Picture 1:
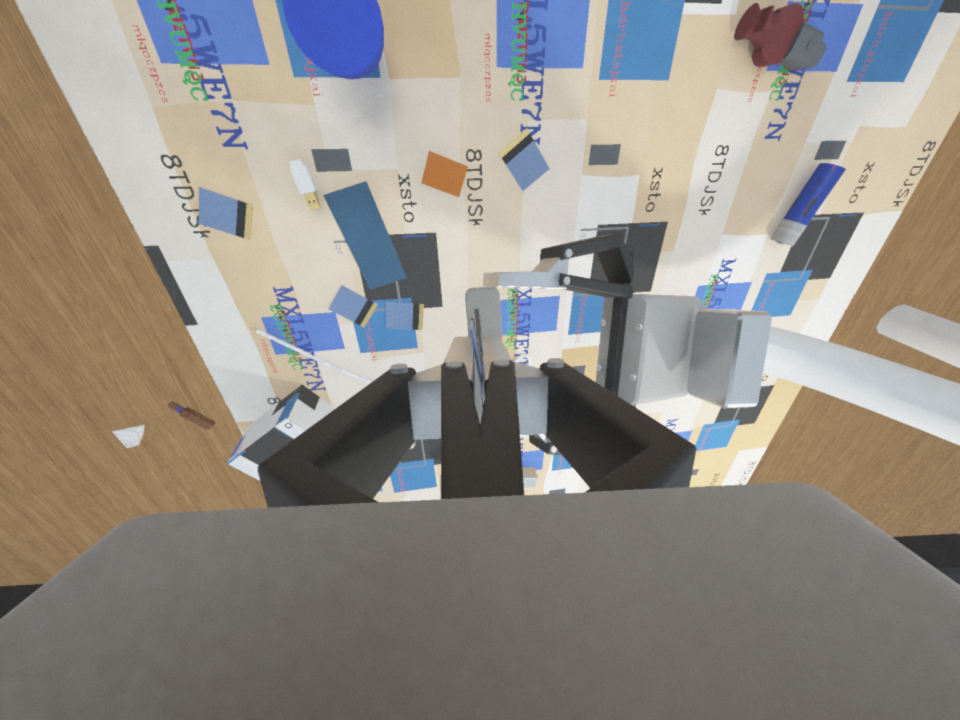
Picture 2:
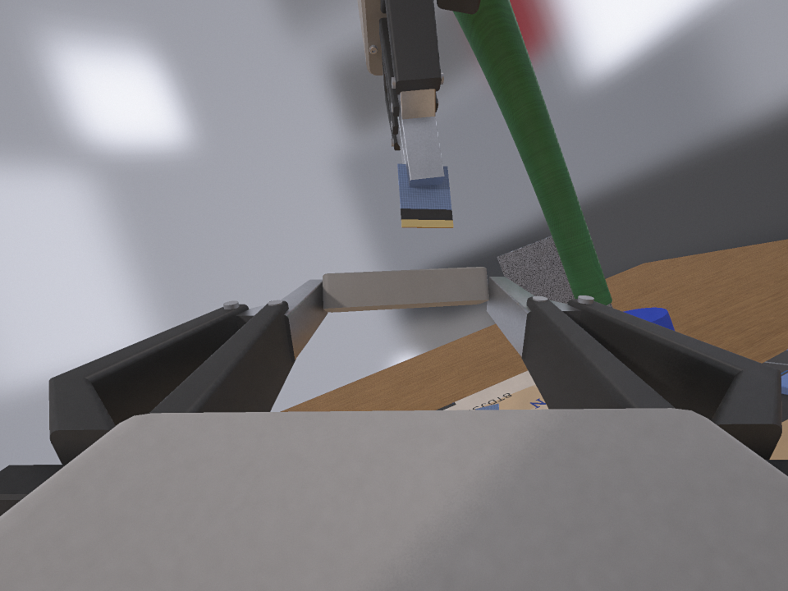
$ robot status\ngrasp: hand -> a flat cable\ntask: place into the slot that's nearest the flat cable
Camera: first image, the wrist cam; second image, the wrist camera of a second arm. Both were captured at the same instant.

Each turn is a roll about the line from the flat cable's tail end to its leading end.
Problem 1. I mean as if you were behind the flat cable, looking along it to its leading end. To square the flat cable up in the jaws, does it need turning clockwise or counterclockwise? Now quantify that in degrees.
8° clockwise

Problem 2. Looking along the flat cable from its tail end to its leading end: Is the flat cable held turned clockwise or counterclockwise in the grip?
Counterclockwise

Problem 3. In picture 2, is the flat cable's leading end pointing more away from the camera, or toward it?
Toward

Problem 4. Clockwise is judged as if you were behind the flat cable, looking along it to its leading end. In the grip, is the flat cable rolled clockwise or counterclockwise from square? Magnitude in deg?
8° counterclockwise

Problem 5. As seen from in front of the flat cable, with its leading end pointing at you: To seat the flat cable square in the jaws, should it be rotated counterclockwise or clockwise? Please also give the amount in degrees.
8° counterclockwise

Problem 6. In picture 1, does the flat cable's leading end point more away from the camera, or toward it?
Away
